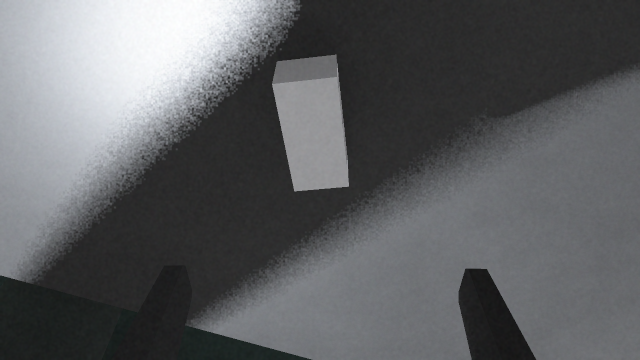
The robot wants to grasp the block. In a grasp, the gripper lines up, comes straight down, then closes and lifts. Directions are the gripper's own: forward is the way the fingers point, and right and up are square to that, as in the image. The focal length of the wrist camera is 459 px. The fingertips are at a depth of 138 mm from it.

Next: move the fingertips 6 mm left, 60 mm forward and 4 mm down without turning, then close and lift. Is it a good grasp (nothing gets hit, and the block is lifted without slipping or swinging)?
Yes

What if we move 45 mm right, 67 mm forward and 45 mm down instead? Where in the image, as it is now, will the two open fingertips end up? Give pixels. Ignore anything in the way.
(332, 230) and (505, 232)

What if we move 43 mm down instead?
(210, 356) and (438, 359)
